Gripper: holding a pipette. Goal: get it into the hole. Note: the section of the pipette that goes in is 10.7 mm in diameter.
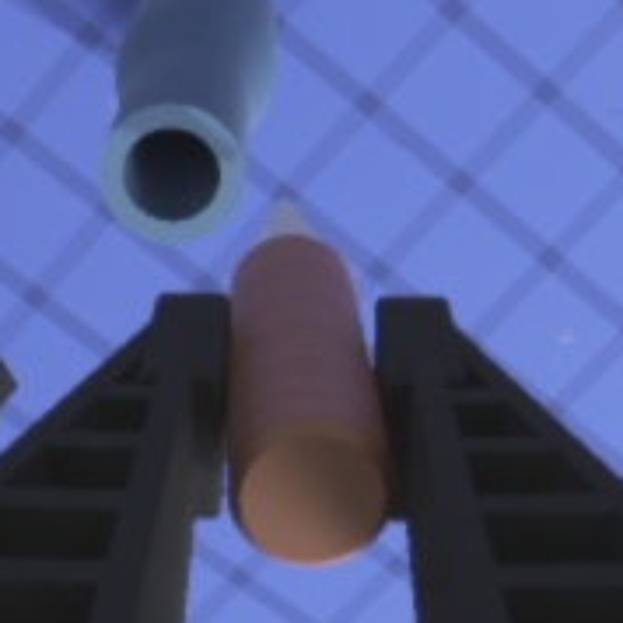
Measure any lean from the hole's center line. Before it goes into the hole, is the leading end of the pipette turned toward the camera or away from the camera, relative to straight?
away
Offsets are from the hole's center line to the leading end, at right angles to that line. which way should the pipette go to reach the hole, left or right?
left
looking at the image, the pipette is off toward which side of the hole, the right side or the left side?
the right side
